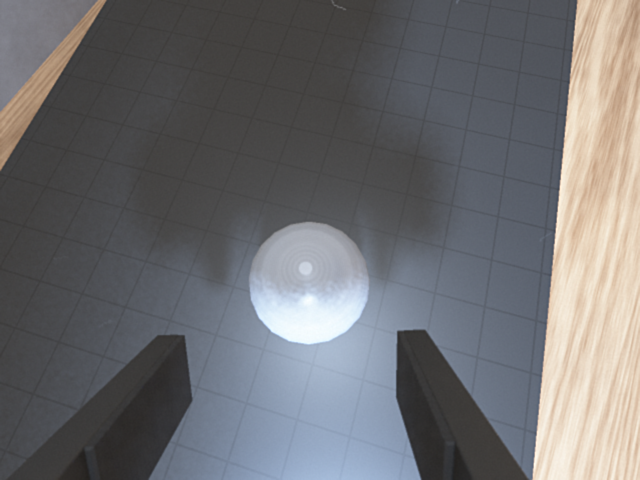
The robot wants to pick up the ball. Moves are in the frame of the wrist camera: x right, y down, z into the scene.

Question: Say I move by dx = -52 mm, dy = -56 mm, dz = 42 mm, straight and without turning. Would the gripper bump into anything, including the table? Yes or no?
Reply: Yes

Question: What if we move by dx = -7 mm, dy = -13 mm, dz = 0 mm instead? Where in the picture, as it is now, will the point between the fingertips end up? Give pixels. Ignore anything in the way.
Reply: (267, 324)

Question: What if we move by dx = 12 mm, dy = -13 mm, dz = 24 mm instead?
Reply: (331, 306)

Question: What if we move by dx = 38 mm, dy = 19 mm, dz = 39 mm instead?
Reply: (392, 377)

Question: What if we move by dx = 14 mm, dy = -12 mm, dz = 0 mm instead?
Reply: (338, 324)

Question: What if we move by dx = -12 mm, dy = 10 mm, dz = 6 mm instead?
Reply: (256, 390)

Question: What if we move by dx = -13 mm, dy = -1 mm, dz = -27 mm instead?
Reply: (223, 406)

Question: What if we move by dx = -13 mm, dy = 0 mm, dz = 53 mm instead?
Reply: (271, 323)

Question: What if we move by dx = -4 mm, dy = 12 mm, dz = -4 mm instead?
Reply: (276, 412)
